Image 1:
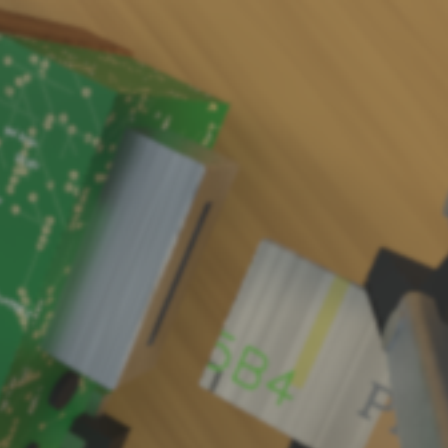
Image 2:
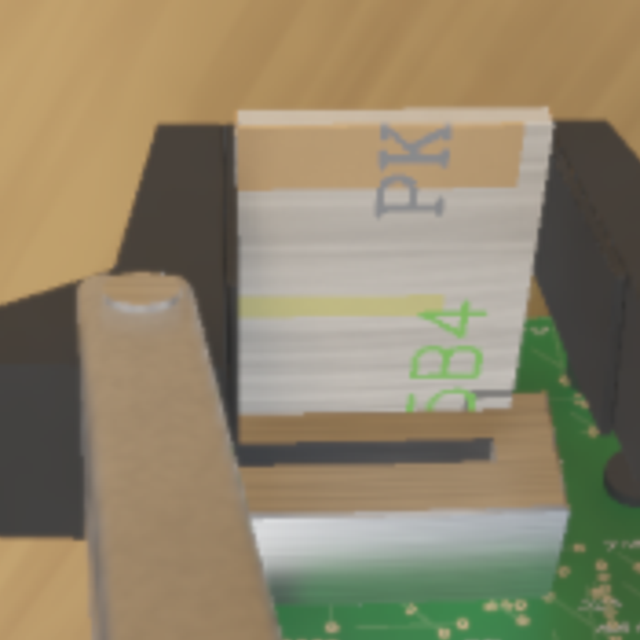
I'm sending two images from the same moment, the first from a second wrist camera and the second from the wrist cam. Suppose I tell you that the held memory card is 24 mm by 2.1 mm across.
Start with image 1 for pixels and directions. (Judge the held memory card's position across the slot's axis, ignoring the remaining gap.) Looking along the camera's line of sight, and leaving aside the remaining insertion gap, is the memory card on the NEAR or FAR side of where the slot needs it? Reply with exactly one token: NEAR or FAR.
NEAR
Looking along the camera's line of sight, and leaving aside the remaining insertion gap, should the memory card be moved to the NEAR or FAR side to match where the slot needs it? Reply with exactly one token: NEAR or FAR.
FAR
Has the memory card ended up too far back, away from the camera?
No
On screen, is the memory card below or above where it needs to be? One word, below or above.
below
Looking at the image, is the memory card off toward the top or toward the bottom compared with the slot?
It's off toward the bottom of the image.
